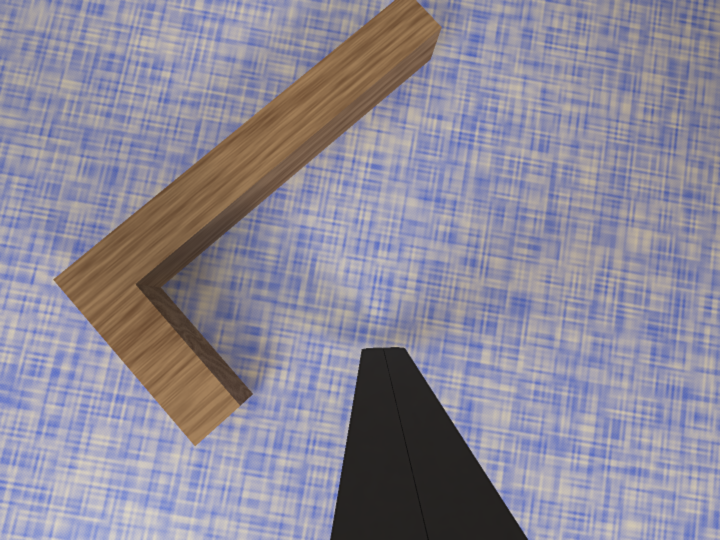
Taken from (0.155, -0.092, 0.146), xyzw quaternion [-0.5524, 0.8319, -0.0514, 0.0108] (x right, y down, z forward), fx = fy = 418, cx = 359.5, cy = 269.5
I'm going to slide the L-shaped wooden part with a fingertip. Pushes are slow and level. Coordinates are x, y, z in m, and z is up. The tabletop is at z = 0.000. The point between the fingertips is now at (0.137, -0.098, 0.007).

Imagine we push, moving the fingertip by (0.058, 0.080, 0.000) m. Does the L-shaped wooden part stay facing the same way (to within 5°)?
No
